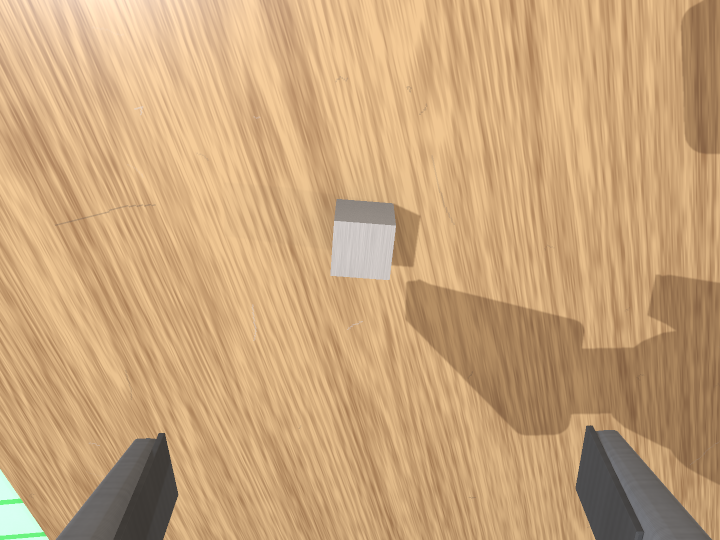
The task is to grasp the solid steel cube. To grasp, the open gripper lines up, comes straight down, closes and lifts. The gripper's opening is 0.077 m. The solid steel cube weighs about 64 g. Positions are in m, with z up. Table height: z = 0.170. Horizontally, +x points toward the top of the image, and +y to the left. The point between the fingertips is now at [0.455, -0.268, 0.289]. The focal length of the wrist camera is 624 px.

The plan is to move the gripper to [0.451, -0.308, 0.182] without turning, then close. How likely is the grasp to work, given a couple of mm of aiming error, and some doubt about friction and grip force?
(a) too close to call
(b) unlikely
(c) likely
b
